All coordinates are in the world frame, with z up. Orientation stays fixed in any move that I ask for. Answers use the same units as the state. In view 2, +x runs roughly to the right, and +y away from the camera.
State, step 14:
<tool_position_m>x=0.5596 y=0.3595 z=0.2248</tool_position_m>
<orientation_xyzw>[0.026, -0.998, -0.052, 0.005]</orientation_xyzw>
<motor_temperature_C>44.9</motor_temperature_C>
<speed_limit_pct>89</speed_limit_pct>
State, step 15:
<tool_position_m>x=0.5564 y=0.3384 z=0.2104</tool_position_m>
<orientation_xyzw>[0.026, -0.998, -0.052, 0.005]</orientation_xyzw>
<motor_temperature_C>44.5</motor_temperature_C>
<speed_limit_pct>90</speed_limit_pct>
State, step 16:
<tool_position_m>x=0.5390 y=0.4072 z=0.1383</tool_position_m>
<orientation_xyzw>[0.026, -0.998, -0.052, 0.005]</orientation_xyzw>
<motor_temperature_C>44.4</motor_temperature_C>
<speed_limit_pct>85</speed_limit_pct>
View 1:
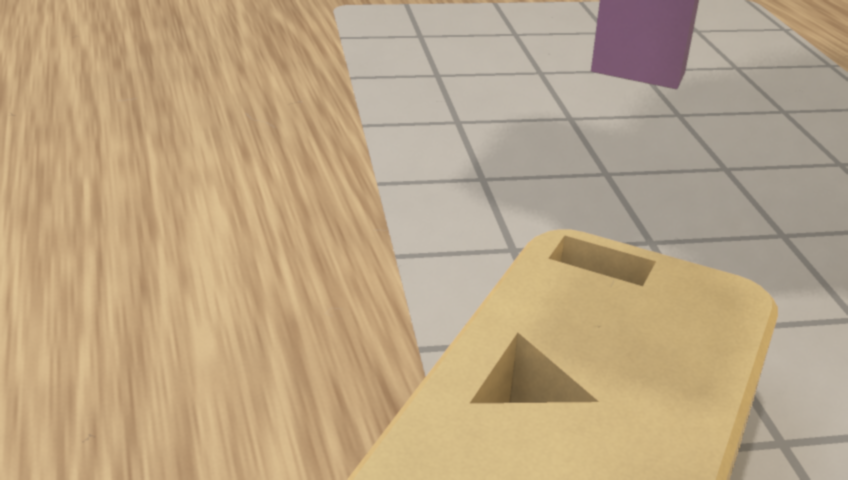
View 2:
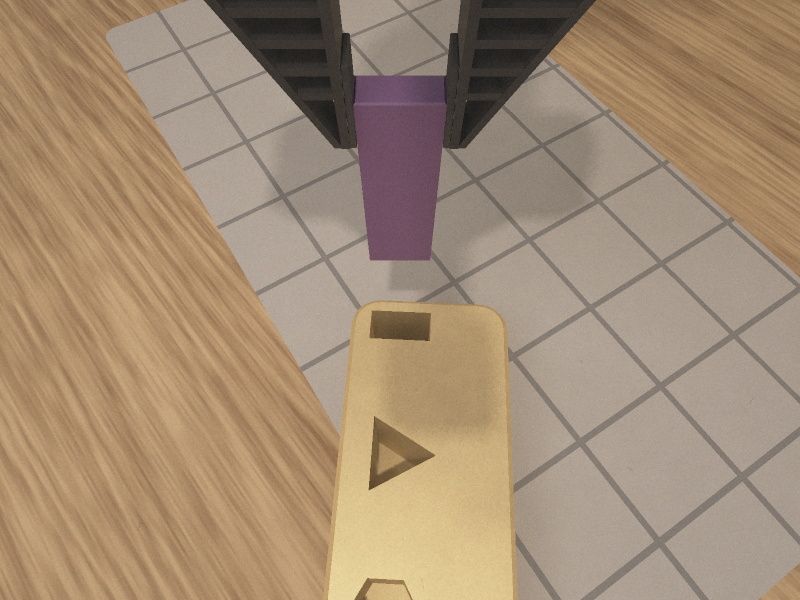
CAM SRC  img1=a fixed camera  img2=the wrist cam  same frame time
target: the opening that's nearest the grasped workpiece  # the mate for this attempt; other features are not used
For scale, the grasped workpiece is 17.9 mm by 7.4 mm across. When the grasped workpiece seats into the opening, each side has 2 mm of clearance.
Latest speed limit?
85%

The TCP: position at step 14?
x=0.5596 y=0.3595 z=0.2248
